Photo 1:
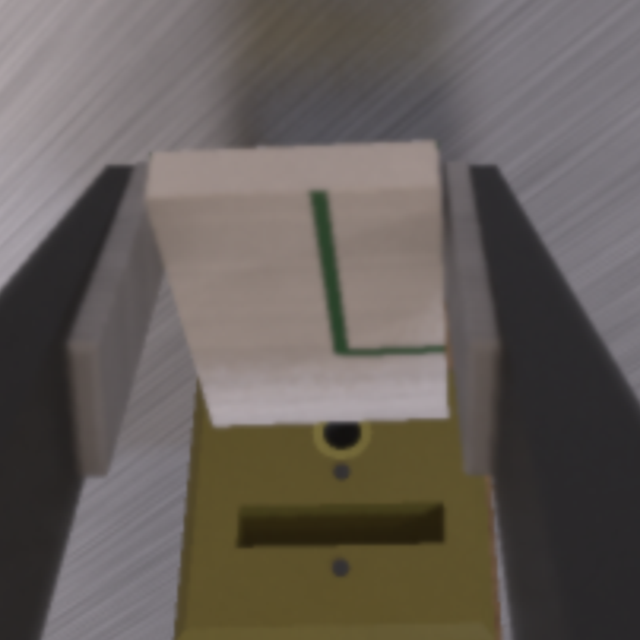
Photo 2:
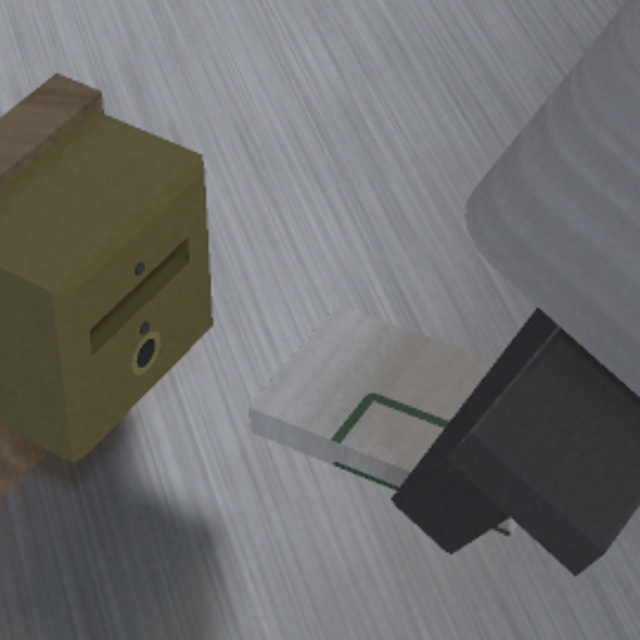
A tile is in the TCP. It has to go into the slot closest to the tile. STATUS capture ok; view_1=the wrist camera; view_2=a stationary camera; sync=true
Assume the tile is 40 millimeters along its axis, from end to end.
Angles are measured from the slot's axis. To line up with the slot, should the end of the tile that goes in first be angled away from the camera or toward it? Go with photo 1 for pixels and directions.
toward

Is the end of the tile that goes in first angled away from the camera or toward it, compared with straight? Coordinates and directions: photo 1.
away

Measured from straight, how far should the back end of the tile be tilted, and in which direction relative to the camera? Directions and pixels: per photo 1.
3.4°, away from the camera

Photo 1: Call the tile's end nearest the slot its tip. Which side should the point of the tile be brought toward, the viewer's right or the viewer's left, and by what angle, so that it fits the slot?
The viewer's left, 2.2°
